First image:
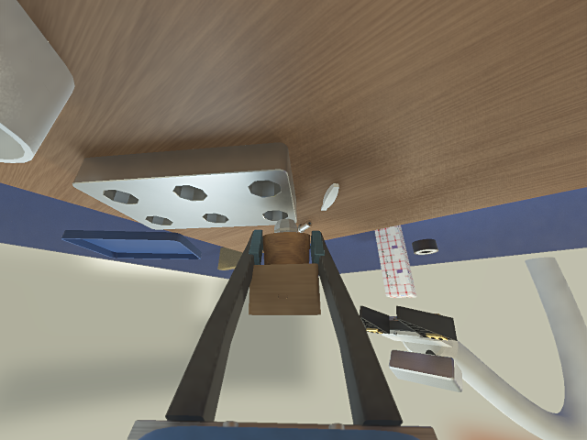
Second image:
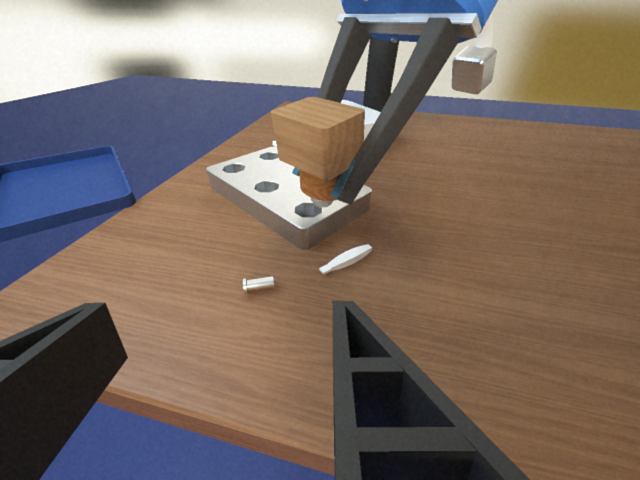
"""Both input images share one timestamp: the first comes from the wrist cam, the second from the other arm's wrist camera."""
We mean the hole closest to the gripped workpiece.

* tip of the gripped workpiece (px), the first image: (286, 221)
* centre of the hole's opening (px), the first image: (275, 216)
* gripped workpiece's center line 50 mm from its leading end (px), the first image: (286, 281)
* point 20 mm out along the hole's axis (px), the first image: (274, 236)
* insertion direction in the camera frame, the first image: [0.01, -0.91, 0.42]
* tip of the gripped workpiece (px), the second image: (323, 202)
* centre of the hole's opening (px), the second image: (308, 209)
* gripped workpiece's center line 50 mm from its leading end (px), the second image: (319, 144)
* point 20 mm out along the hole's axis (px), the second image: (307, 188)
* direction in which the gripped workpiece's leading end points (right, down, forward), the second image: [0.04, 0.74, 0.67]
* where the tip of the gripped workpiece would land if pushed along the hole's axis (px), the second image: (322, 211)
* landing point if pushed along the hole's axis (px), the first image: (286, 212)

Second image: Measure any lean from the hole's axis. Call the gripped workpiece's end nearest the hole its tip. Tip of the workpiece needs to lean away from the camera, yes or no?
No

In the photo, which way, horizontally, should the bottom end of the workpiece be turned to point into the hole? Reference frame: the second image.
Left

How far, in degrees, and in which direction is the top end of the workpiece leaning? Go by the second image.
4° to the left
